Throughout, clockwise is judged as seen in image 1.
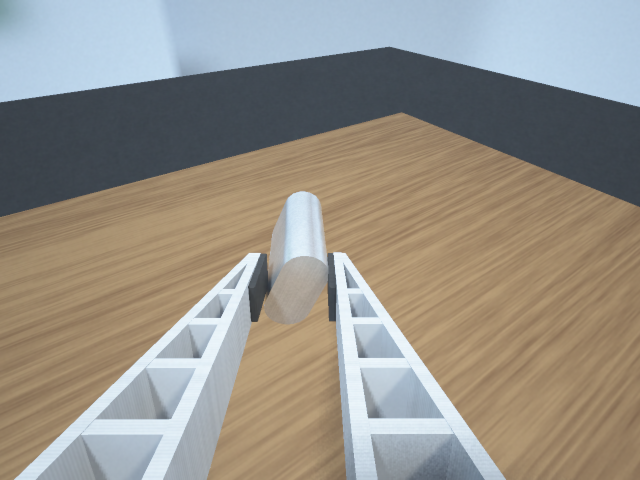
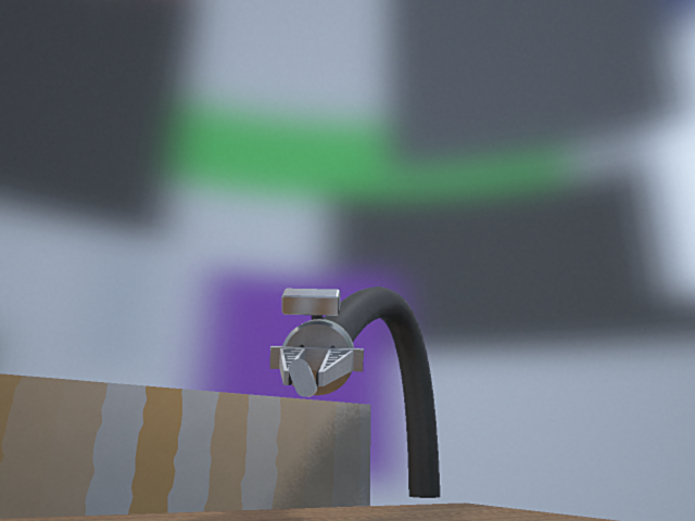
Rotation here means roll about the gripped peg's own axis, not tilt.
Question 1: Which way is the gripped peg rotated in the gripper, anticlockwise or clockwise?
clockwise
